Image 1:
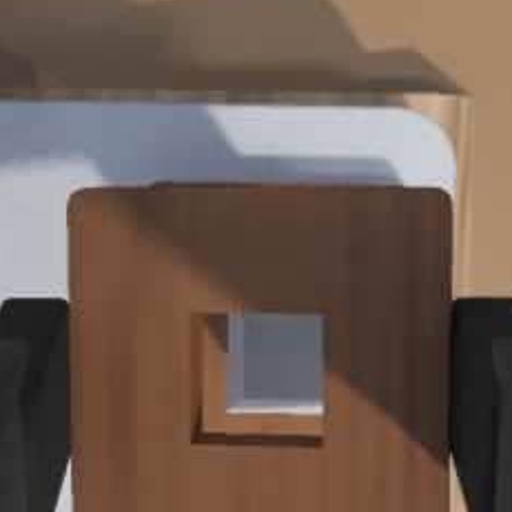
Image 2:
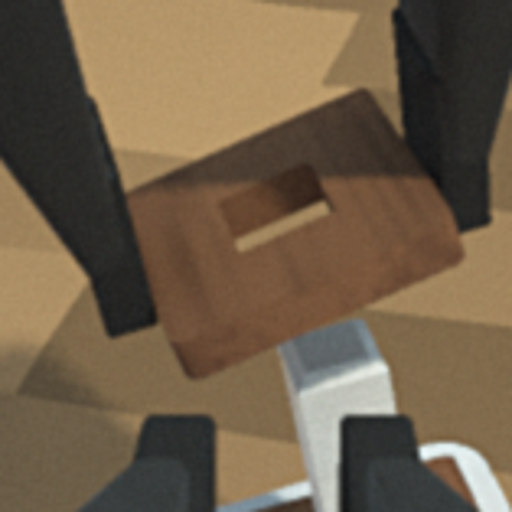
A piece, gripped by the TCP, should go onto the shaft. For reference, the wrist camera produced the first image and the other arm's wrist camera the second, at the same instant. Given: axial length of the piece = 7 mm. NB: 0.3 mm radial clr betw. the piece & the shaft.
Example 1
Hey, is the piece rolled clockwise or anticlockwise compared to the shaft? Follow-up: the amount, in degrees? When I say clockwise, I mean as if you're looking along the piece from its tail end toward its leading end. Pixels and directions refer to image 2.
Anticlockwise, 1°

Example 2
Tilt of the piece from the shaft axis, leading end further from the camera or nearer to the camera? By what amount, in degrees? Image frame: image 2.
Further, 1°

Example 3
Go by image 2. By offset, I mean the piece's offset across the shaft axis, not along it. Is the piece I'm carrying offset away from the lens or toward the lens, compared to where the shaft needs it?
It's offset away from the lens.

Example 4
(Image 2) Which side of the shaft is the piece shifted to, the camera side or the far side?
The far side, 1.1 mm.

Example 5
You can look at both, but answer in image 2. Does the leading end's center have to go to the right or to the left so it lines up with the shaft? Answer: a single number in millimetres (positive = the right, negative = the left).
2.3

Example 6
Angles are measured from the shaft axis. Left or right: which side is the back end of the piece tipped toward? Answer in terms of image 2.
Left

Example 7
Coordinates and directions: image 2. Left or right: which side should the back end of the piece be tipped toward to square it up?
Right

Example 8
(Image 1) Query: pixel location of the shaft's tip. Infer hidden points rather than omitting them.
(283, 361)

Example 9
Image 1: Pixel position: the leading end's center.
(265, 370)

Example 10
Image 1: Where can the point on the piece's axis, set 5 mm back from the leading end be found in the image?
(258, 377)

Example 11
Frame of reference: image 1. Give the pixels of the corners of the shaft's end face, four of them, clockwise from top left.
(244, 321), (323, 322), (321, 400), (243, 398)

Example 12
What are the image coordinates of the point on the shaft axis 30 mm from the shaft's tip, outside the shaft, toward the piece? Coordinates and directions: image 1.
(287, 401)

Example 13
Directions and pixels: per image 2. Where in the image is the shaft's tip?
(329, 346)

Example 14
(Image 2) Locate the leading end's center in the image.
(291, 245)

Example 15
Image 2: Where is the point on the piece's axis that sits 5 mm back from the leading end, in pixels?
(279, 217)

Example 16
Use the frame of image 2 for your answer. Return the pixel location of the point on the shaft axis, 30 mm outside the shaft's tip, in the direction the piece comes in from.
(293, 173)

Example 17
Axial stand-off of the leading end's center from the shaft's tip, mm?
17.9 mm

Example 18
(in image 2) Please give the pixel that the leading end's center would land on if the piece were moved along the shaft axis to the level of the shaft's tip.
(313, 345)

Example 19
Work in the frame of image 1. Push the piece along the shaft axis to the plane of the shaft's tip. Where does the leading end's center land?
(265, 349)

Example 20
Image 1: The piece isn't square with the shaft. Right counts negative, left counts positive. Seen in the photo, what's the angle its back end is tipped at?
9°
